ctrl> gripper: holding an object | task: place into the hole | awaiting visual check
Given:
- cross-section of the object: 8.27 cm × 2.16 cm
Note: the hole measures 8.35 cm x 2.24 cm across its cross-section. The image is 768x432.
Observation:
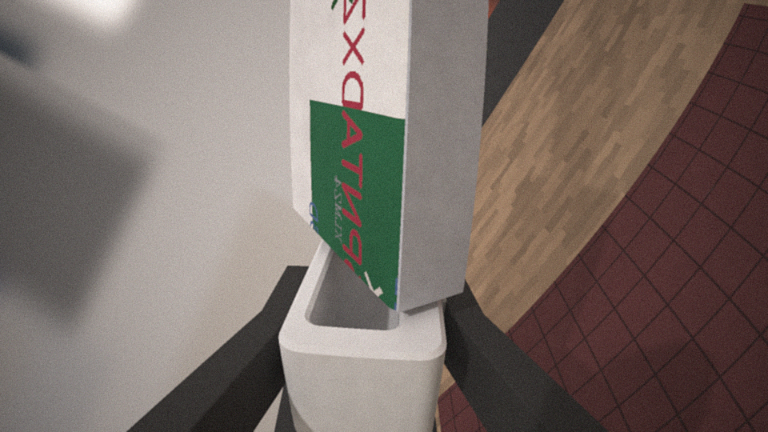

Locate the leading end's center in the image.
(359, 239)

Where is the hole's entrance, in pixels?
(368, 248)

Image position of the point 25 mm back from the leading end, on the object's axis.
(359, 164)

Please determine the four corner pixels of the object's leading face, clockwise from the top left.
(291, 205), (339, 198), (466, 290), (394, 313)

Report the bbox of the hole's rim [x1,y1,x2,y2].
[306, 203, 403, 328]

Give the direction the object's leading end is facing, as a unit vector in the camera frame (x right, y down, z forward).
[-0.03, 0.93, 0.36]

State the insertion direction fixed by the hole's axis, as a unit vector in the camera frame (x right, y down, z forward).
[-0.03, 0.93, 0.37]

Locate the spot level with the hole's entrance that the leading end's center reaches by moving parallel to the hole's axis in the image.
(359, 247)

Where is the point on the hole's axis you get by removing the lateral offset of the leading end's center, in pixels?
(368, 239)

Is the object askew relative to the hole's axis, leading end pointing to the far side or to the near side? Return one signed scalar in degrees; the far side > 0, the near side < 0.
-1

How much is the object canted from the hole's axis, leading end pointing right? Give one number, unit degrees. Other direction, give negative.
0

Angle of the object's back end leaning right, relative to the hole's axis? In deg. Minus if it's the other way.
0

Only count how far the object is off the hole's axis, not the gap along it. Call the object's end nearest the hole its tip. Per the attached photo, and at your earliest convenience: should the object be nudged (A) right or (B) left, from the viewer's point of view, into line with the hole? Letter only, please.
A

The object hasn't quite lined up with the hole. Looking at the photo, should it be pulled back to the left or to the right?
It should be pulled back to the right.

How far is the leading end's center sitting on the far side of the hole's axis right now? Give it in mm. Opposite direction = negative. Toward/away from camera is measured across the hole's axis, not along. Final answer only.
0.3

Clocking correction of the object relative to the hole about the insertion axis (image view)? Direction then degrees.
CW 32 deg

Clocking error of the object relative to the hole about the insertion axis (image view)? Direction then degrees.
CCW 32 deg
